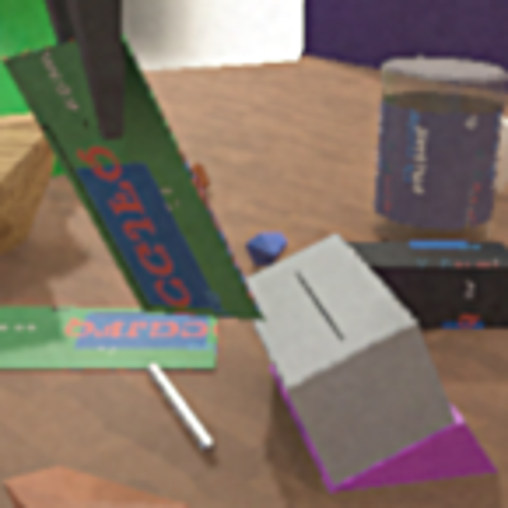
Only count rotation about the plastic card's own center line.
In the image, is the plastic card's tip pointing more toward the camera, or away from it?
away

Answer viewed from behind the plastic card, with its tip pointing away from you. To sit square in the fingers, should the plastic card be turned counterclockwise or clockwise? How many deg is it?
clockwise, 26°
